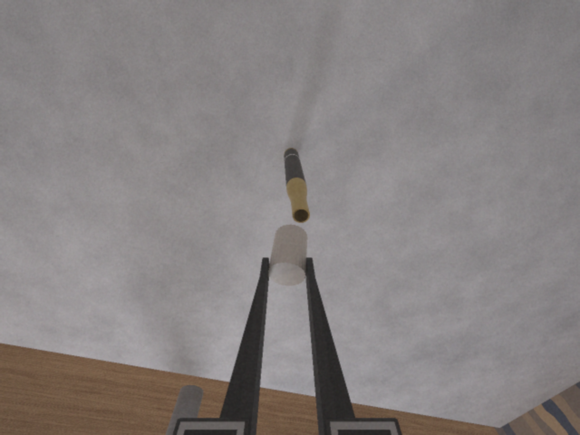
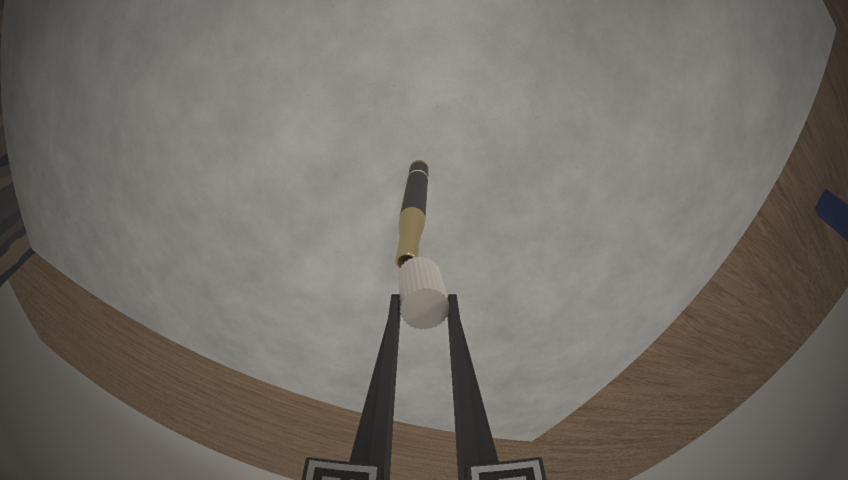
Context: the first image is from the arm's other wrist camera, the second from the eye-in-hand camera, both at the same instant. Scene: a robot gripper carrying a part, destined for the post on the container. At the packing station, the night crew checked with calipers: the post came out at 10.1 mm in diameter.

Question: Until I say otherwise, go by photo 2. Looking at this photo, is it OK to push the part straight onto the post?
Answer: No. Swing the part's rear end 6.4° left and 11.1° away from the camera, pivoting on its leading end. Shift the part 5.8 mm left and 4.7 mm away from the camera. Then guide it straight on.
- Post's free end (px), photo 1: (301,215)
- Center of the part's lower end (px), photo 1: (291,236)
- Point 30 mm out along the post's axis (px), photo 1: (306,247)
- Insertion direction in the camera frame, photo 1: [-0.04, -0.50, 0.87]
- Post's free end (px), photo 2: (406,262)
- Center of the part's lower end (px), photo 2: (419,275)
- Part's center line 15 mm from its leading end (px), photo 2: (422,295)
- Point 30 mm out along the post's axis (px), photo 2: (400,309)
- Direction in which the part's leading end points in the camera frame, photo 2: [-0.10, -0.38, 0.92]
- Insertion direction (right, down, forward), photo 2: [0.04, -0.54, 0.84]
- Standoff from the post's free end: 14.4 mm
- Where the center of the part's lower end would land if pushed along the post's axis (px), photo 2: (420,255)
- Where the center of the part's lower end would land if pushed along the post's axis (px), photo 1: (289,222)
